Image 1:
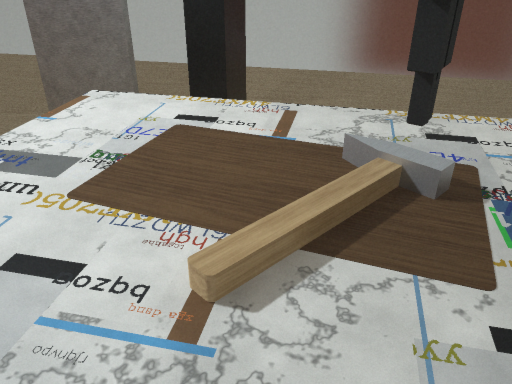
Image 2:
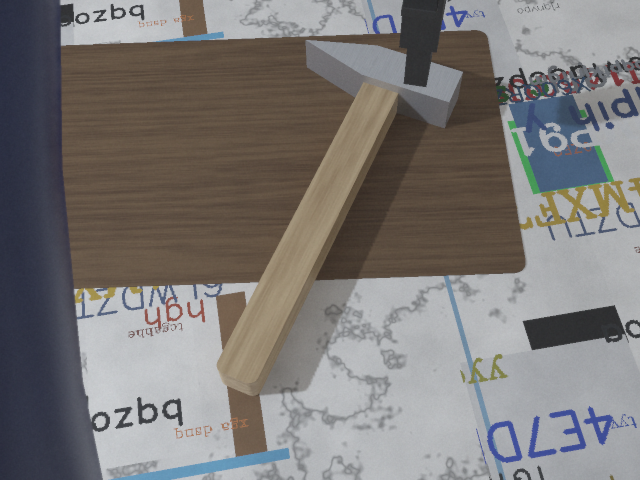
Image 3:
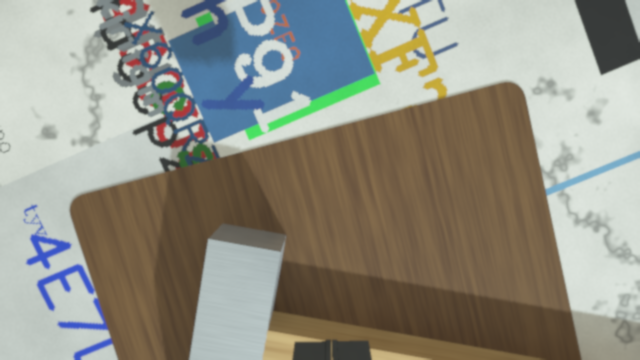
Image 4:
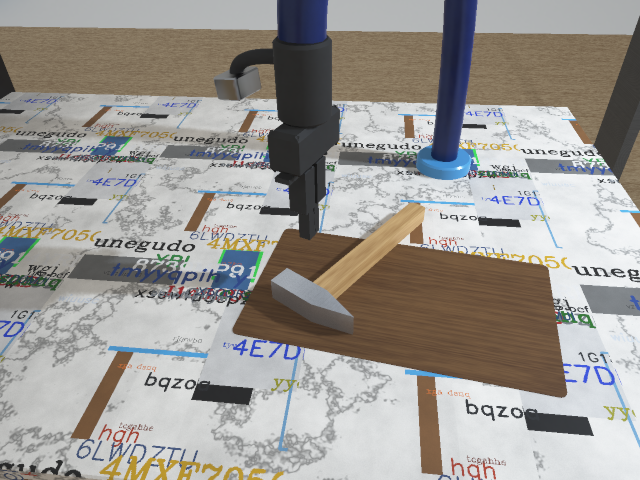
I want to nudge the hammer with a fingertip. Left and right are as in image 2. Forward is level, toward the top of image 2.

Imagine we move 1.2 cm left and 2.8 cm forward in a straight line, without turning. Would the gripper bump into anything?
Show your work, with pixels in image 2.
Path of the gripper's tip: [417, 73] to [395, 39]
Height above the table: 7.5 cm to 7.5 cm
Nothing is in the way.
Answer: No
